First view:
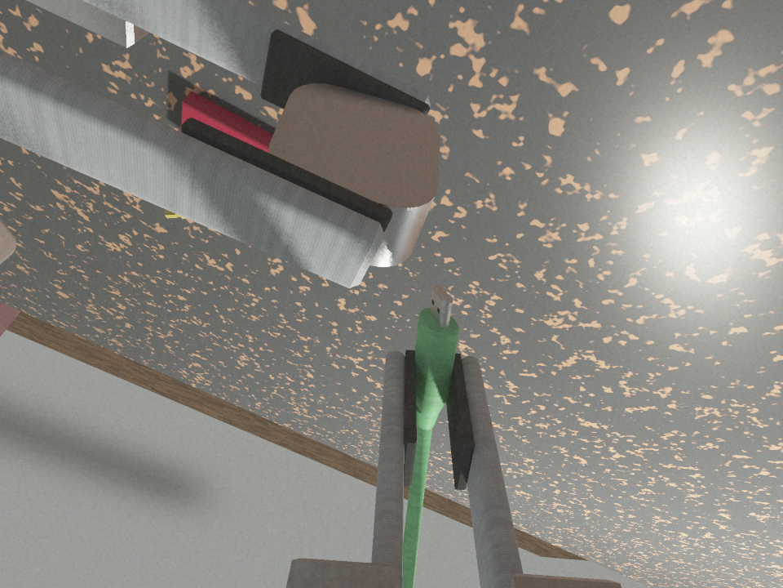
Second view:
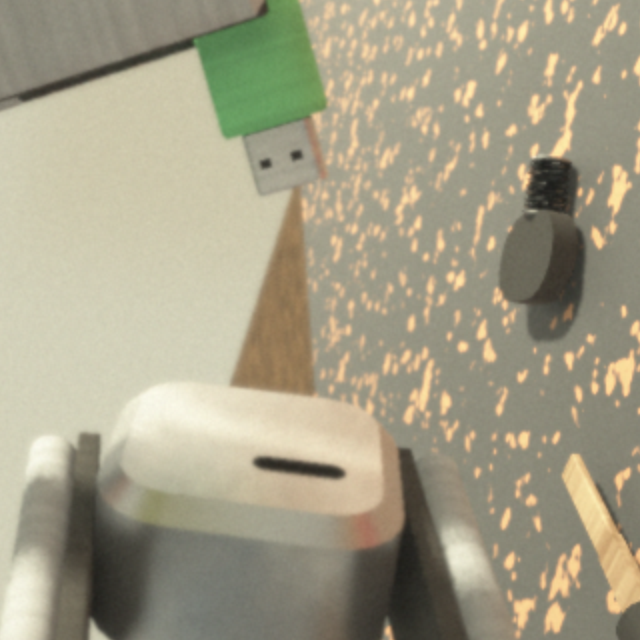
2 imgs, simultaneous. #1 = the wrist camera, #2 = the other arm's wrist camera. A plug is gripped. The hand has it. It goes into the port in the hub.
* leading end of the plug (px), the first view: [442, 293]
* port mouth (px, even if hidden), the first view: [329, 191]
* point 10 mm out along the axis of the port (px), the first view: [322, 227]
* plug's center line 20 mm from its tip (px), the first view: [432, 364]
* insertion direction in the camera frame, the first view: [0.24, -0.58, -0.78]
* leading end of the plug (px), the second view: [293, 187]
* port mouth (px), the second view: [299, 467]
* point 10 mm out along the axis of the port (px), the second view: [312, 368]
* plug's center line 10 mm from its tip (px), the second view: [268, 98]
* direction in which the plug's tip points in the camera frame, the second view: [0.29, 0.95, 0.13]
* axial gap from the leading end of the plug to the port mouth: 18 mm
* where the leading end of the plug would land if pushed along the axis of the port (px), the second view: [275, 338]
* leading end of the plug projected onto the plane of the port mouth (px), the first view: [471, 239]
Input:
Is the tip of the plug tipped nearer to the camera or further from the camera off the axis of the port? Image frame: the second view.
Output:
nearer
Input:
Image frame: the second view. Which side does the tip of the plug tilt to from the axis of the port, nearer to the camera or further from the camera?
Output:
nearer
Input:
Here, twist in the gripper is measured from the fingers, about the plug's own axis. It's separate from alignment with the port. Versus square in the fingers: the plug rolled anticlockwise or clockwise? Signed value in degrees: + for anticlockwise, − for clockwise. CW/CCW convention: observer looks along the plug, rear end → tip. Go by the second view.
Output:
-18
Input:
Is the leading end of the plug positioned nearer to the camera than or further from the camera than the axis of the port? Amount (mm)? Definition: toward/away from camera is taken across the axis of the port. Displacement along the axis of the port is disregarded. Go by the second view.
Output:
further, 29 mm
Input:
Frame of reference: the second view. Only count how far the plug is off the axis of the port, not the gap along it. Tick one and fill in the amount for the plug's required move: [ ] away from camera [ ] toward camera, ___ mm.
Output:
Toward camera, 29 mm
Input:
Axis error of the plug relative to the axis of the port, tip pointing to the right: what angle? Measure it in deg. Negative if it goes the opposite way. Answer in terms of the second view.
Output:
23
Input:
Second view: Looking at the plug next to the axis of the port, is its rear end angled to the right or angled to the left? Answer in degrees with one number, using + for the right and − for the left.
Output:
-23
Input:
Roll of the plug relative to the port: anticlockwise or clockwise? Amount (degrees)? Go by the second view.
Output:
clockwise, 18 degrees
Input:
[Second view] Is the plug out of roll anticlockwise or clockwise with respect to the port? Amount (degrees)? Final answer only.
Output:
clockwise, 18 degrees
